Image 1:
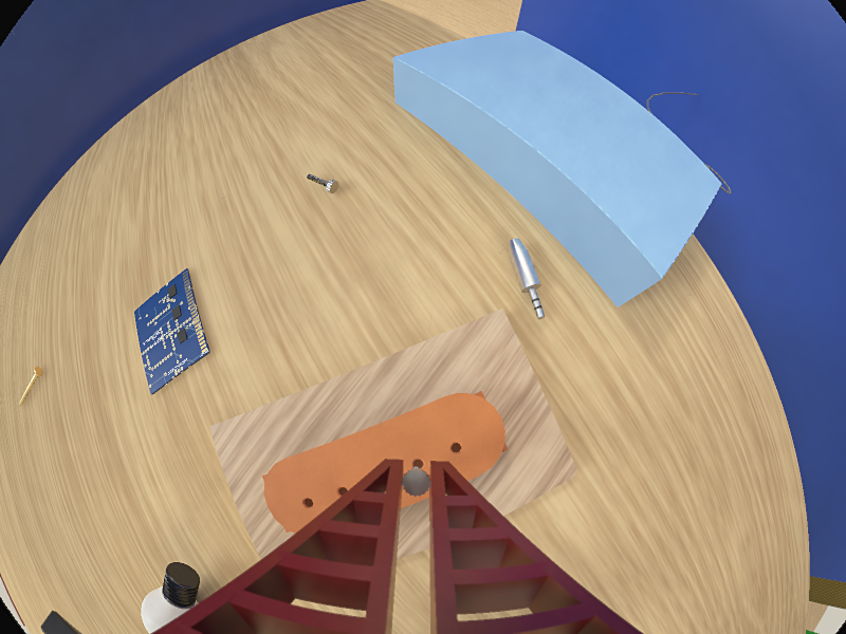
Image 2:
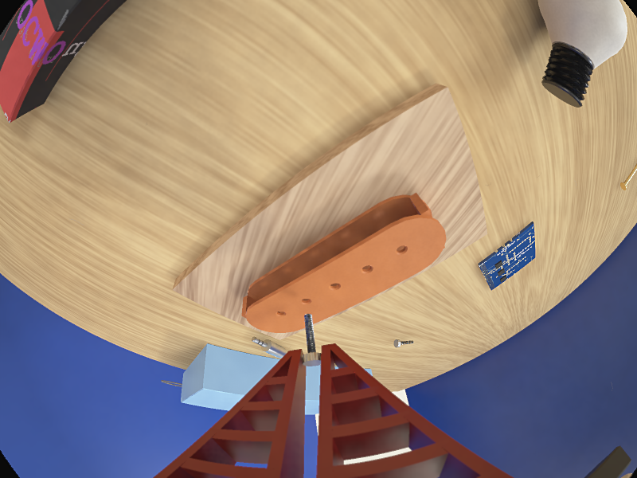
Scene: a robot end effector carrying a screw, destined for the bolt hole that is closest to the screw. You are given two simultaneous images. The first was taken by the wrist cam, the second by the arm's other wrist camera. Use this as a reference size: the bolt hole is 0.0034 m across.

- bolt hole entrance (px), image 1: (418, 464)
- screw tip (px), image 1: (416, 470)
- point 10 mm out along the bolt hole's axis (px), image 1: (418, 469)
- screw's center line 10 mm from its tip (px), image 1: (416, 476)
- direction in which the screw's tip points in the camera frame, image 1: [-0.04, 0.29, 0.96]
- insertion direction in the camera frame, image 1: [-0.04, 0.29, 0.96]
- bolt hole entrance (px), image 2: (306, 301)
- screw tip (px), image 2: (308, 315)
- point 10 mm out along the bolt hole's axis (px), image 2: (308, 324)
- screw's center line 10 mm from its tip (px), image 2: (310, 339)
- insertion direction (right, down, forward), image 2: [-0.12, -0.69, 0.71]
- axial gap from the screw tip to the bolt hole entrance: 6.8 mm
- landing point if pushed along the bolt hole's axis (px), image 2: (306, 300)
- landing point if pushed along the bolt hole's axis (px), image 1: (416, 467)

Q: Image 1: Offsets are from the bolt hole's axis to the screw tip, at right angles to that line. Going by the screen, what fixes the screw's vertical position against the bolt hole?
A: Bring it higher

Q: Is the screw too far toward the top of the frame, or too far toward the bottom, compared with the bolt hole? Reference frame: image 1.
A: Too far toward the bottom

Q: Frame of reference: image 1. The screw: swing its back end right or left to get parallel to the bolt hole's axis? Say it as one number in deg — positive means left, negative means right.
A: 0

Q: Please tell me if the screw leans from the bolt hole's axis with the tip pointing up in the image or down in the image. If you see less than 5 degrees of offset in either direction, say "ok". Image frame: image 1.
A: ok
